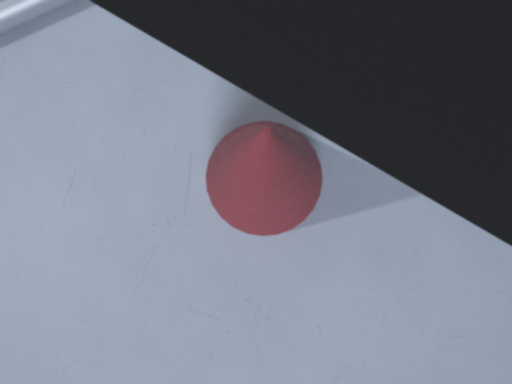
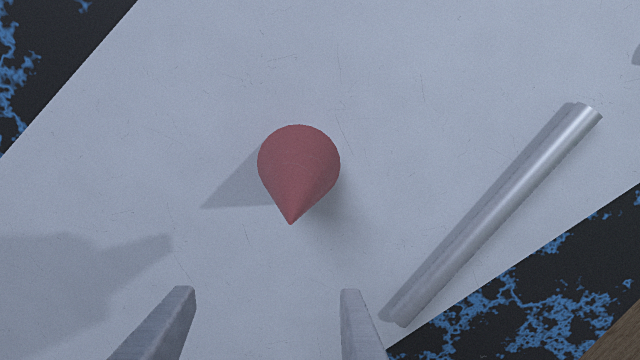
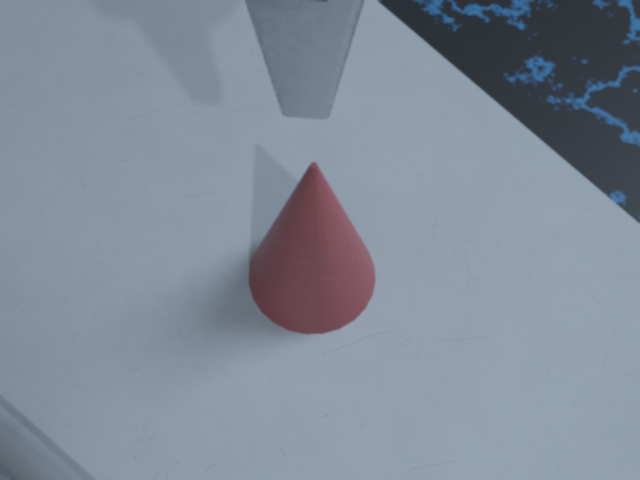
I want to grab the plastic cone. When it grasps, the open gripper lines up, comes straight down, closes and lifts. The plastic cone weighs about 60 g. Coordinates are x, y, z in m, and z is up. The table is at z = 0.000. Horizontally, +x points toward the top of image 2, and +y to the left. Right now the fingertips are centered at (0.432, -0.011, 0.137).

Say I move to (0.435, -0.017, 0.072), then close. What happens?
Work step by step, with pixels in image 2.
Open fingertips: (247, 207) and (347, 209)
Their height above the table: 0.072 m
Way in: clear.
The fingers overlap it by 0.010 m from their tips.
Width at the pads: 0.009 m
Once gripped, the pads press on it about 20° from head-on.
Weight: about 60 g
Center of mass: (297, 176), 0.000 m horizontally from the middle of where it's gripped
The pads can hold that.
Answer: It's held firmly, and lifts cleanly.

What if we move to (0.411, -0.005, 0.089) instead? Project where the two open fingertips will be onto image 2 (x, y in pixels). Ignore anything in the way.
(218, 270) and (322, 272)

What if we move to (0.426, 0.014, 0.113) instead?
(153, 272) and (276, 274)

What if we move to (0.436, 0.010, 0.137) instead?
(133, 287) and (278, 290)

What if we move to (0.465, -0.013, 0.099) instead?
(218, 168) and (341, 171)

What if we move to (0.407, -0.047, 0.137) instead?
(304, 355) and (439, 357)

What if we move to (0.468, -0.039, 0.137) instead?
(275, 202) and (434, 205)

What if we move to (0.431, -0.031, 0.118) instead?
(262, 268) and (390, 271)
